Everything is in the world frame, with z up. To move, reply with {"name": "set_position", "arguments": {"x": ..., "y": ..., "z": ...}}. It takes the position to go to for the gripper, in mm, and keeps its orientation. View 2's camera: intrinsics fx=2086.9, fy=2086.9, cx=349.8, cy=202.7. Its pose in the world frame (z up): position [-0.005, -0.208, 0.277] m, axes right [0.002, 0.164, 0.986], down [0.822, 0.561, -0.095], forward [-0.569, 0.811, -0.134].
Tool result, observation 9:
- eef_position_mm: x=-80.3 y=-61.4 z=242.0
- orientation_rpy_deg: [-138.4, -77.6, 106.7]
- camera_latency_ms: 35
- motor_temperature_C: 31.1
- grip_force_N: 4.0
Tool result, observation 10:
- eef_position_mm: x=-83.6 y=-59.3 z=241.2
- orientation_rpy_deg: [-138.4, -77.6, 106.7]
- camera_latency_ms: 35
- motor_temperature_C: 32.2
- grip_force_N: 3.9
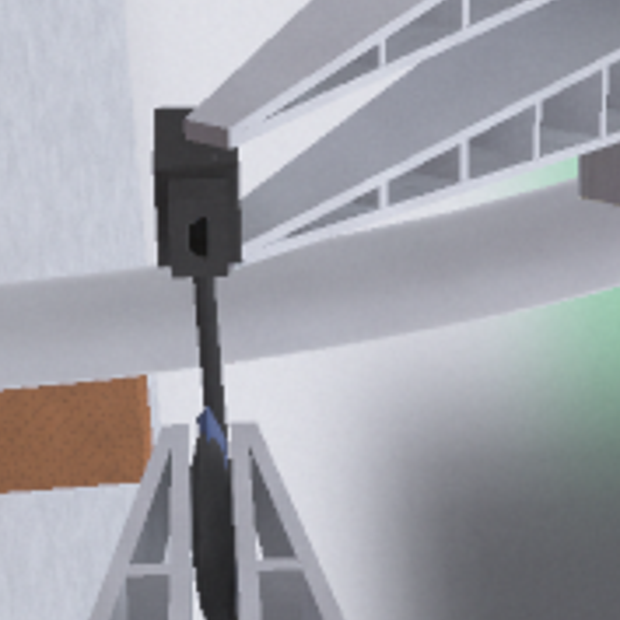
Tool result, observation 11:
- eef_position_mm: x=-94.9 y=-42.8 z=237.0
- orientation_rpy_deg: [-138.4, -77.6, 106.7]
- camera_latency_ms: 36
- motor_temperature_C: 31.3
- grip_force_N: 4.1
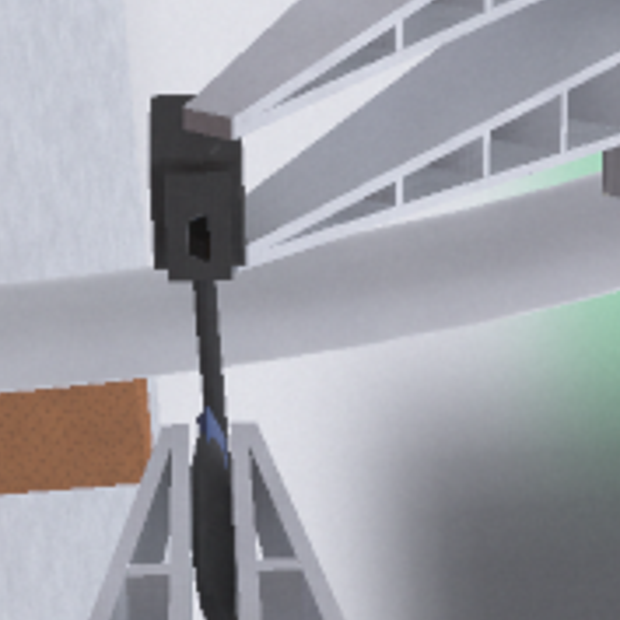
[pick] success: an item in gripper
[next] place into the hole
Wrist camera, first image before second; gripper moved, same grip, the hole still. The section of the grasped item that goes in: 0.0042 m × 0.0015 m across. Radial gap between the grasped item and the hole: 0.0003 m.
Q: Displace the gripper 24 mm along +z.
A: {"name": "set_position", "arguments": {"x": -94.9, "y": -42.8, "z": 261.0}}
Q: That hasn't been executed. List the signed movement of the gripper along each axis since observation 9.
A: x=-14.6 y=18.6 z=-5.0
